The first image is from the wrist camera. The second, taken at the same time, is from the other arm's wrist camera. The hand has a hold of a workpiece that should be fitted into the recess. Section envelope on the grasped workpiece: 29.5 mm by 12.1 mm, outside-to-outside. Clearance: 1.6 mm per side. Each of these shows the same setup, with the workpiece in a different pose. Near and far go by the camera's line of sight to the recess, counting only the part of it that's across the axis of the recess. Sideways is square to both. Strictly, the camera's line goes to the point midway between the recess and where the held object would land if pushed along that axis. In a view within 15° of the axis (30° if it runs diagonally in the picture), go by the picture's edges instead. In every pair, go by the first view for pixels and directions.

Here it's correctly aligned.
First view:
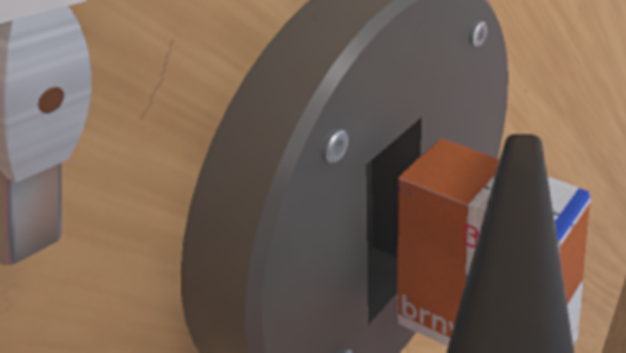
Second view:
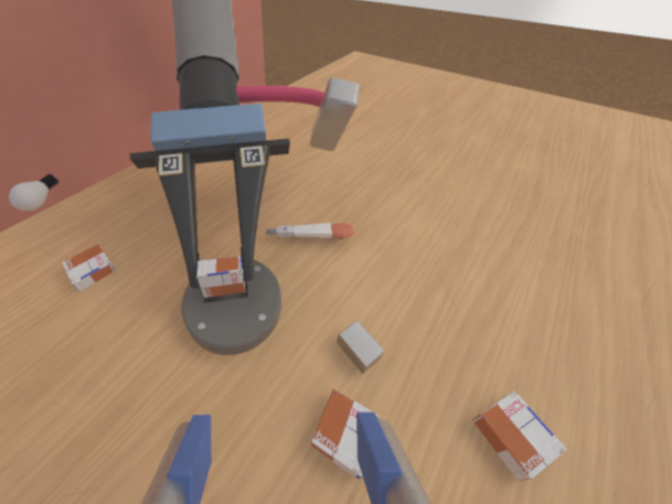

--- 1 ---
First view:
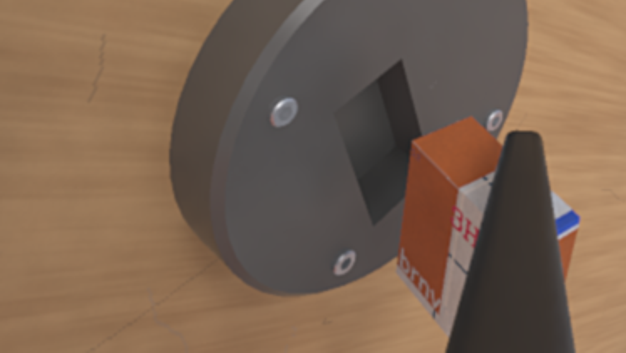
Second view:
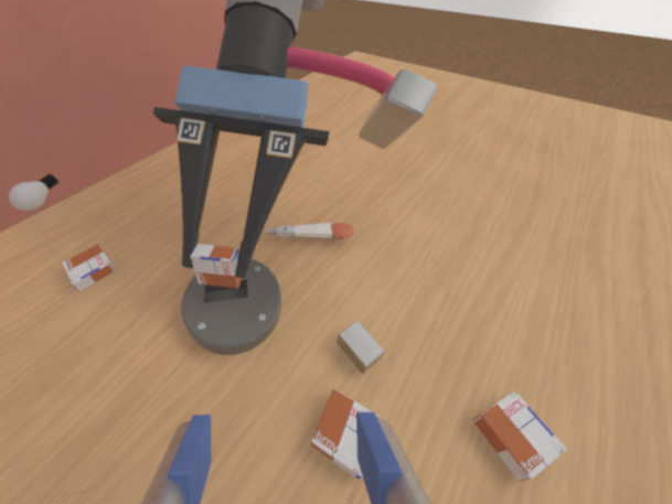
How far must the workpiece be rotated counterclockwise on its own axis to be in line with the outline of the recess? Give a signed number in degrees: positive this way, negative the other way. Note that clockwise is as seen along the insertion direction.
18
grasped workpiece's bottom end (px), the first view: (431, 193)
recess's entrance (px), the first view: (387, 145)
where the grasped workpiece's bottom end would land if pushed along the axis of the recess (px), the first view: (382, 156)

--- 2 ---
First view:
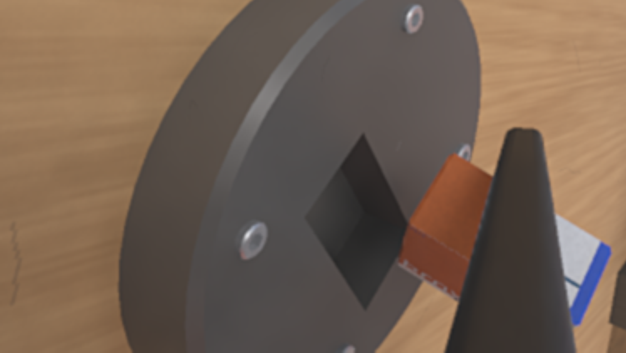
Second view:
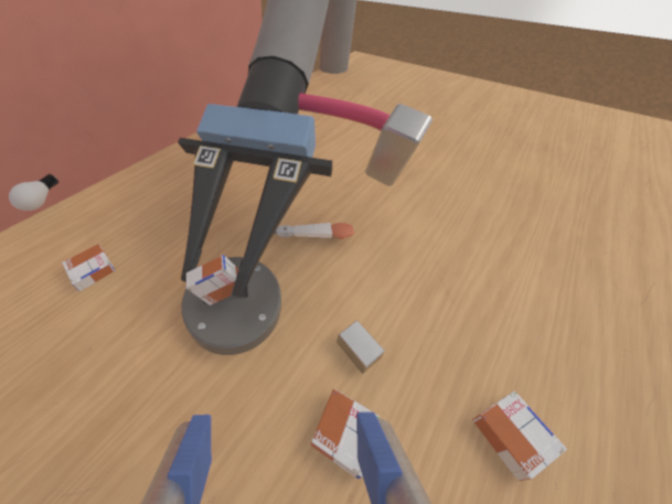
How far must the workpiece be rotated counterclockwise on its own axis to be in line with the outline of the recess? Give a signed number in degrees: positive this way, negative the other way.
-4
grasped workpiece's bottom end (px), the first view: (421, 210)
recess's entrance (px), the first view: (364, 225)
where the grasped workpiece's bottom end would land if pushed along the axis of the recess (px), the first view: (376, 192)

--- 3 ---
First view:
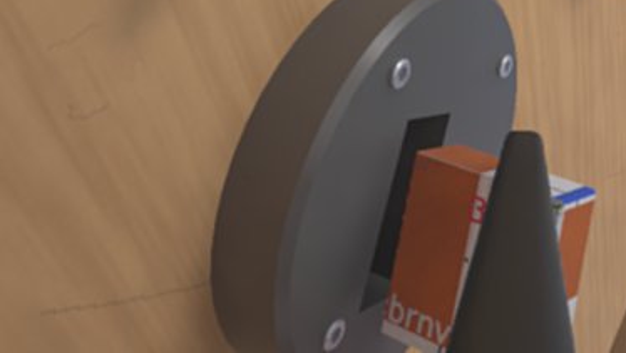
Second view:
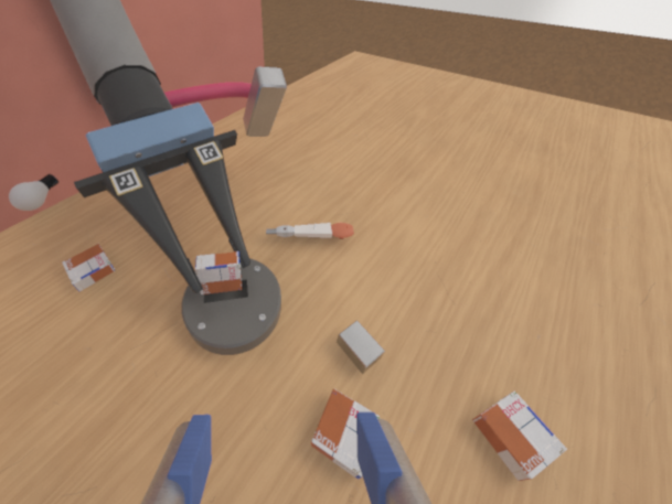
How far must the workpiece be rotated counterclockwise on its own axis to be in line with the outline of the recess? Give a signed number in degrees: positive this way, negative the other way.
-1
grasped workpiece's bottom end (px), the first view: (419, 232)
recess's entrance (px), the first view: (407, 207)
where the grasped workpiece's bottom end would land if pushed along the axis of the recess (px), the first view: (397, 223)

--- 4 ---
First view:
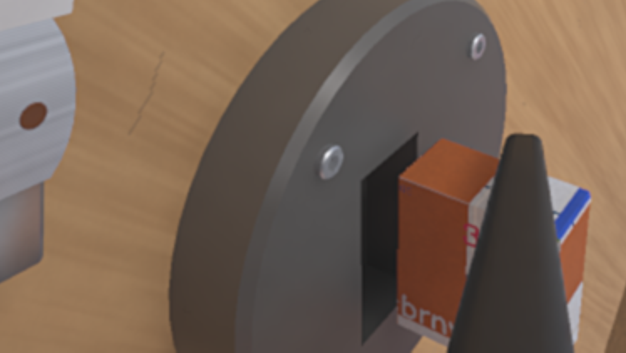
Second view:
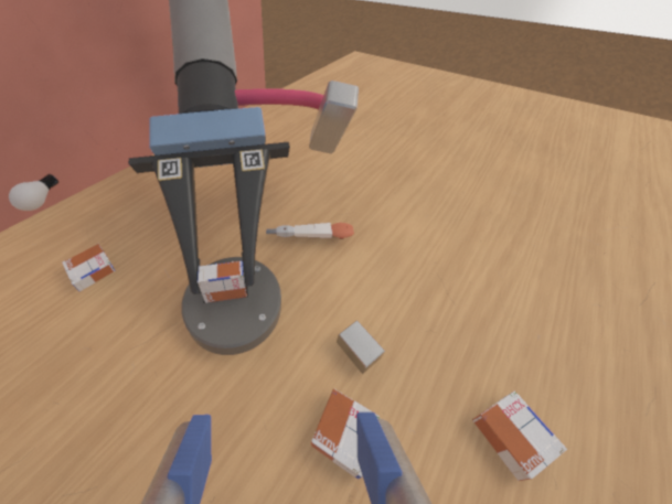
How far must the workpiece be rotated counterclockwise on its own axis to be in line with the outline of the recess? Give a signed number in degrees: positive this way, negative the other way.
0
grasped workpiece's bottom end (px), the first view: (417, 229)
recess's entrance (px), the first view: (390, 237)
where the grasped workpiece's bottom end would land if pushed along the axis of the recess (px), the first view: (402, 223)
